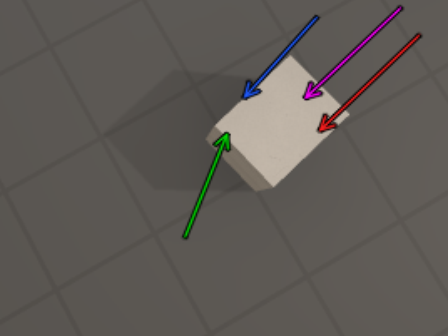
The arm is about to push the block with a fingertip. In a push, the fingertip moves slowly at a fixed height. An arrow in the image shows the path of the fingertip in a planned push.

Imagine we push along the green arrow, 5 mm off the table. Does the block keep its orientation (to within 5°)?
No.

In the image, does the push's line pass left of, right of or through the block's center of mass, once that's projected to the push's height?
Left of it

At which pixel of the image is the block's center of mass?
[271, 127]

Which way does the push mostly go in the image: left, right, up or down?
up

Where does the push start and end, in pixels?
From [185, 236] to [226, 134]
